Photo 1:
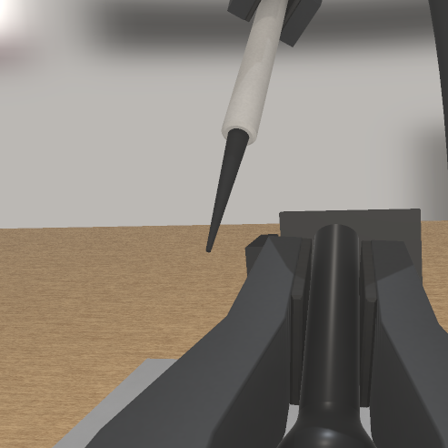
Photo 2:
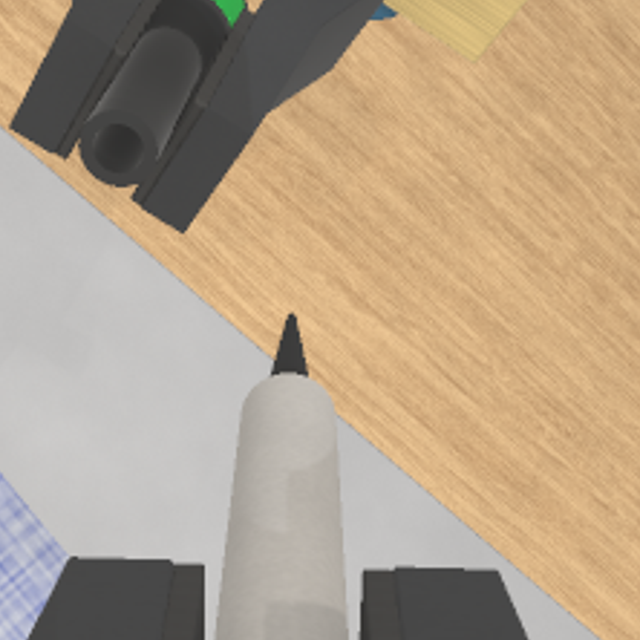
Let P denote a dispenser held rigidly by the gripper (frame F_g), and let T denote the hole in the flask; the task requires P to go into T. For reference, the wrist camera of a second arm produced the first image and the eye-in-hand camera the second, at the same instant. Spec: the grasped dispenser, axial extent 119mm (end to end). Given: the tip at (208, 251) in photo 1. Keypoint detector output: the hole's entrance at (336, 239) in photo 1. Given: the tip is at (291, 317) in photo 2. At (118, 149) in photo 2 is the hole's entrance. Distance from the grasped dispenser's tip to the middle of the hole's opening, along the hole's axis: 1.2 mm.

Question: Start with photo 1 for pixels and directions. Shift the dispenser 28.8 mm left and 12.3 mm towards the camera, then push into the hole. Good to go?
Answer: Not yet. That move goes the wrong way. Tilt the dispenser's tail end 10° away from the camera, pivoting on its tip. Move the dispenser 28.8 mm right and 12.3 mm towards the camera. Then slide it straight in.
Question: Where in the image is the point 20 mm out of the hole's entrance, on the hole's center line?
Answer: (339, 183)
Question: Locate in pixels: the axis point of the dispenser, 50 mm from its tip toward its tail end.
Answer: (245, 109)
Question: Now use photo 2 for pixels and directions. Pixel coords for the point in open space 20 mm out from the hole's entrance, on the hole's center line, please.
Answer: (86, 205)
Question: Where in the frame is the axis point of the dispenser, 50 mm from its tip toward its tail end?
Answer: (287, 452)
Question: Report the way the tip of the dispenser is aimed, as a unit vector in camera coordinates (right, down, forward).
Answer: [0.00, -0.33, 0.94]
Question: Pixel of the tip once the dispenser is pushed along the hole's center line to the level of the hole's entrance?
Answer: (292, 313)
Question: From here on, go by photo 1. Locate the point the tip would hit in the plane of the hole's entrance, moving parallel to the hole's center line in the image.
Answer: (207, 254)
